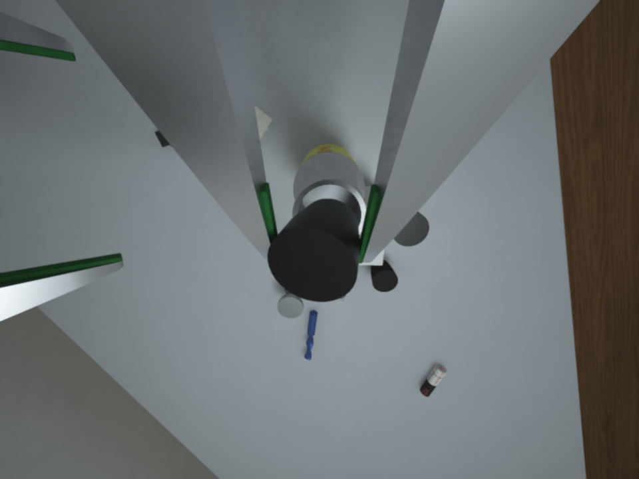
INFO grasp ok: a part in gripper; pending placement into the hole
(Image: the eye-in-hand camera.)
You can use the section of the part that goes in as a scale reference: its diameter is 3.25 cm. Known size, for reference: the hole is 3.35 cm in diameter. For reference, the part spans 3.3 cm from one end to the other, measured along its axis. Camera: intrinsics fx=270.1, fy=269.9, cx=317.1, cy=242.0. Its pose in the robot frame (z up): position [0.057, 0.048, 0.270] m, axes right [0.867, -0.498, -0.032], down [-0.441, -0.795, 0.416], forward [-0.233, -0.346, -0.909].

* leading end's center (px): (329, 224)
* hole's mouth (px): (329, 216)
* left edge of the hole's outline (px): (297, 217)
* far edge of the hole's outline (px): (330, 245)
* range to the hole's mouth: 14.3 cm
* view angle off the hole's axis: 19 deg
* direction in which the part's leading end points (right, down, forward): [0.25, -0.54, 0.81]
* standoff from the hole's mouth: 16.2 mm
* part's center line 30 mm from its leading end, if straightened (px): (330, 253)
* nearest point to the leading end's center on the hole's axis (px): (329, 227)
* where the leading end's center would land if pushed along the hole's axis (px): (329, 213)

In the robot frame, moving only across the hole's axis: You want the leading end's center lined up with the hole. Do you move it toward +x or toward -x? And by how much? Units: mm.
-x, 0.7 mm

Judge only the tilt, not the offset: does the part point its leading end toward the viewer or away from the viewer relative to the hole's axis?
toward

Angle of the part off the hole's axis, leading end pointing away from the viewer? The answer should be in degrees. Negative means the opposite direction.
-8

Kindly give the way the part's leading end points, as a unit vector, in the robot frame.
[0.26, 0.02, -0.96]

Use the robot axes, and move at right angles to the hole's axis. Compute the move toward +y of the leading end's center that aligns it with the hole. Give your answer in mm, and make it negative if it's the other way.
-1.3

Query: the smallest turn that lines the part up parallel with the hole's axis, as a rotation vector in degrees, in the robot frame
[-1, 15, 0]

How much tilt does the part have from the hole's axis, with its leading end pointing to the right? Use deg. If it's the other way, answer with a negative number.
13

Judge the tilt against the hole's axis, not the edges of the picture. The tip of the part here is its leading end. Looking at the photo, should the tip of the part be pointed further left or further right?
It should be pointed further left.
